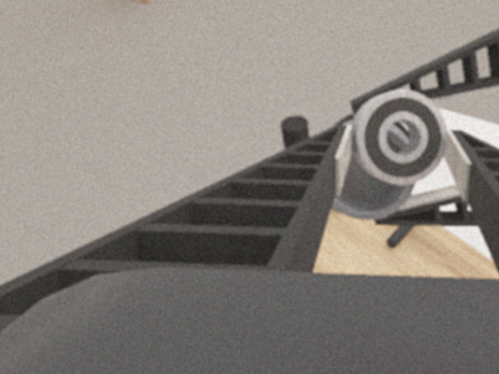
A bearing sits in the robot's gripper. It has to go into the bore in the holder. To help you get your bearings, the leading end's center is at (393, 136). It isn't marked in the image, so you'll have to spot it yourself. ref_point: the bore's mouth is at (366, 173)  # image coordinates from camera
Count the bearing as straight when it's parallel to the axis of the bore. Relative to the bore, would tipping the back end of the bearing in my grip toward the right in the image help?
No

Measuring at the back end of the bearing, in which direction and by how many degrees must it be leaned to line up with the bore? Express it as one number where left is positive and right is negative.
+13°

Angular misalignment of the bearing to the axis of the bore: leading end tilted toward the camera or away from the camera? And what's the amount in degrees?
13° away

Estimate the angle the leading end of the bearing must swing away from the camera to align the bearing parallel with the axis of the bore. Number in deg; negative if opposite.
-13

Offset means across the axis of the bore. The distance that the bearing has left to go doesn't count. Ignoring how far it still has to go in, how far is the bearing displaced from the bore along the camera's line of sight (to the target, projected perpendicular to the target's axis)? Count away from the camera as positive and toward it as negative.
-18.5 mm

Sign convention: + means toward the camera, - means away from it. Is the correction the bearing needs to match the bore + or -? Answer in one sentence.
The correction is -.

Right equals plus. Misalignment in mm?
10.1 mm

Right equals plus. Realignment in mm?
-10.1 mm
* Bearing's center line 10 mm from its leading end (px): (400, 137)
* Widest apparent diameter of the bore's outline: 83 px
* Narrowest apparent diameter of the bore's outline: 79 px
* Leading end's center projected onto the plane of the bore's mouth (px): (393, 131)
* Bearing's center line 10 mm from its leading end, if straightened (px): (394, 143)
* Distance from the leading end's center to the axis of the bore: 21.0 mm
